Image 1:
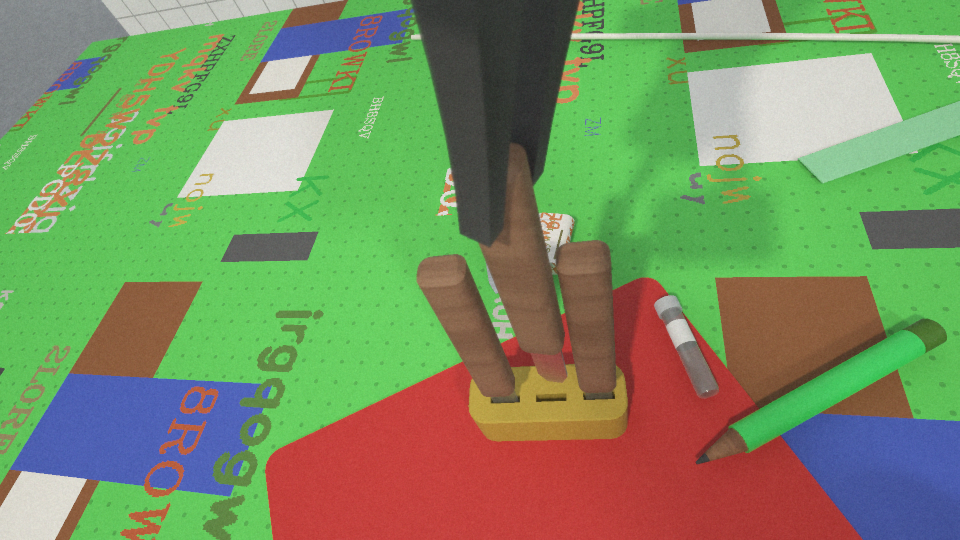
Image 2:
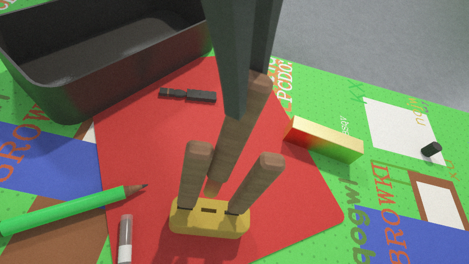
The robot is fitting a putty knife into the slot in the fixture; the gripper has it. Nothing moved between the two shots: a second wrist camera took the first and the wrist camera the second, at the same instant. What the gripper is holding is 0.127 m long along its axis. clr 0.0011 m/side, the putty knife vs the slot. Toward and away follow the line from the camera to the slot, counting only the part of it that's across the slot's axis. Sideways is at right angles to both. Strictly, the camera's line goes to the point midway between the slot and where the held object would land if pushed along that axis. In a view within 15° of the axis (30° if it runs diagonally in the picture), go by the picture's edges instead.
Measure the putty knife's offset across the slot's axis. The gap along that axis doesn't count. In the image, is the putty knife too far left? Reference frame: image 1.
No
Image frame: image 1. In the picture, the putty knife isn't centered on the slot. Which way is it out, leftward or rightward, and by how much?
Rightward, 3.4 mm
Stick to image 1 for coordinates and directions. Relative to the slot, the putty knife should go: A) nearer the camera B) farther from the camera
B
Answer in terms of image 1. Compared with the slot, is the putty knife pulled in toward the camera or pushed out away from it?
Pulled in
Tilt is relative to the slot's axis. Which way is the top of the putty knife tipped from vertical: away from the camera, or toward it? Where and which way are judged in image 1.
toward
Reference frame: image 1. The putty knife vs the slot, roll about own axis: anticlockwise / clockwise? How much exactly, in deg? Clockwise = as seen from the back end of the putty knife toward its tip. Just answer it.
clockwise, 10°
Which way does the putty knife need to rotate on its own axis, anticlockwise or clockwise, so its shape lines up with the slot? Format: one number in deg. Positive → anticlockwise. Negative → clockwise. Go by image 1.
10
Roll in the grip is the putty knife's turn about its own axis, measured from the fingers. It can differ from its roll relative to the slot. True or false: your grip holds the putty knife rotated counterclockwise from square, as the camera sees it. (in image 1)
True
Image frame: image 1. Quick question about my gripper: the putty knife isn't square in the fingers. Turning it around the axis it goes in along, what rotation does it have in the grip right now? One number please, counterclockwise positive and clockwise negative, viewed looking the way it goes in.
17°
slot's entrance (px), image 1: [551, 397]
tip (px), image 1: [555, 381]
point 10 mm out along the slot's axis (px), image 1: [548, 388]
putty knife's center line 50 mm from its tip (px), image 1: [538, 325]
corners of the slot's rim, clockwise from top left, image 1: [535, 394], [566, 393], [566, 400], [536, 401]
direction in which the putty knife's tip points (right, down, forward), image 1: [0.23, 0.54, 0.81]
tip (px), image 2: [208, 197]
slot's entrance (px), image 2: [208, 210]
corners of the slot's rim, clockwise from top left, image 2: [201, 207], [216, 209], [216, 213], [200, 211]
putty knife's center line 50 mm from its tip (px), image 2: [220, 167]
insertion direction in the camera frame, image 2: [-0.23, 0.55, 0.80]
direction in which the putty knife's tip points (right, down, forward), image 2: [-0.23, 0.59, 0.78]
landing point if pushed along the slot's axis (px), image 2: [204, 206]
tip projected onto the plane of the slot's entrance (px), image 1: [561, 403]
